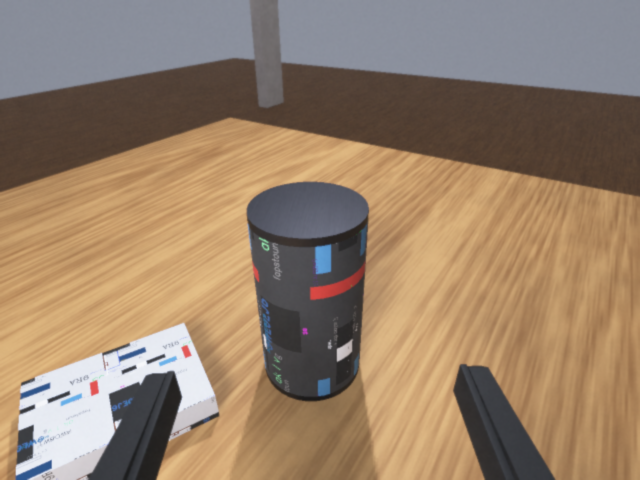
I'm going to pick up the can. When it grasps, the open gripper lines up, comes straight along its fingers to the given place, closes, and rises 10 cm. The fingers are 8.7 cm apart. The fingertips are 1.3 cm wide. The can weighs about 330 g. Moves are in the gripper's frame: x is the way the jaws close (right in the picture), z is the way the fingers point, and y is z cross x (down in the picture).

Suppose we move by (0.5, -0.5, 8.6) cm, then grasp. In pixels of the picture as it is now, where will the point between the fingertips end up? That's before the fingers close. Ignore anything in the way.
(325, 228)

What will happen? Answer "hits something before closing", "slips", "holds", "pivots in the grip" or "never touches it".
slips
